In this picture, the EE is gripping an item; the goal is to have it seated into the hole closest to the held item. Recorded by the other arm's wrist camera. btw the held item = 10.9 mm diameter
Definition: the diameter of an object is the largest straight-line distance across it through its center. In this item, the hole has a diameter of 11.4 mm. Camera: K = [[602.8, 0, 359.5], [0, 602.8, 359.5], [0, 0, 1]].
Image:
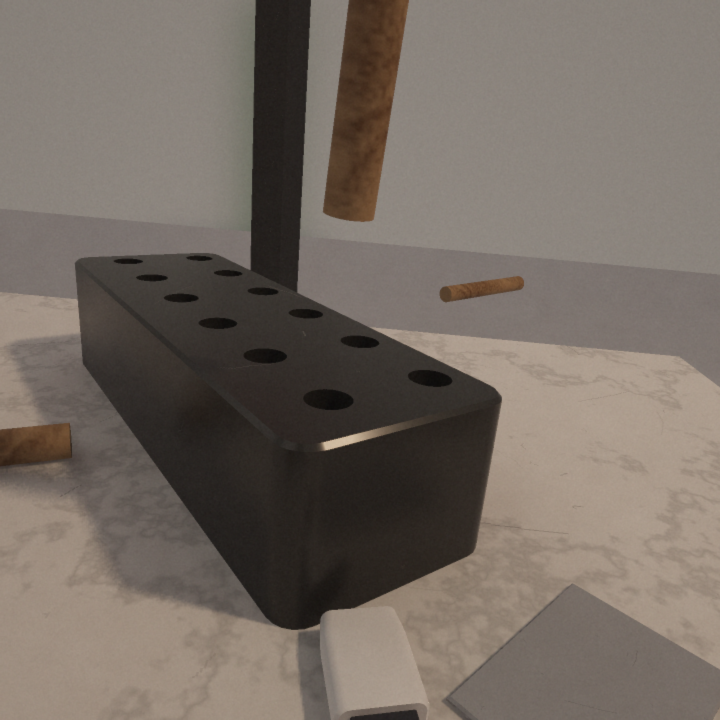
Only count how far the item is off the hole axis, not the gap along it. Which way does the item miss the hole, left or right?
right
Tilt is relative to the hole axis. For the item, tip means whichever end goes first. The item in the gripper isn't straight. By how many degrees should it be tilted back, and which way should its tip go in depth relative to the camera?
5°, tip toward the camera
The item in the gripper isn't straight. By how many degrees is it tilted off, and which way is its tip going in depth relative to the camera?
5°, tip away from the camera
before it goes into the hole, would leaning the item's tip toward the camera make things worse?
no
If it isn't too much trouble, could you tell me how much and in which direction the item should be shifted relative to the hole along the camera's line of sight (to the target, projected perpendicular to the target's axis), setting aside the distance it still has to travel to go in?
5.1 mm toward the camera
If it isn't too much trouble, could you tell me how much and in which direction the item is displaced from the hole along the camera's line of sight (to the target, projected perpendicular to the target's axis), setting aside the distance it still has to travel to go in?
5.1 mm away from the camera
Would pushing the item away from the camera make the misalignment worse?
Yes
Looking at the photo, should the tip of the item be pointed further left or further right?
It should be pointed further right.
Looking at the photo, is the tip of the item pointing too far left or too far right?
It's pointing too far left.
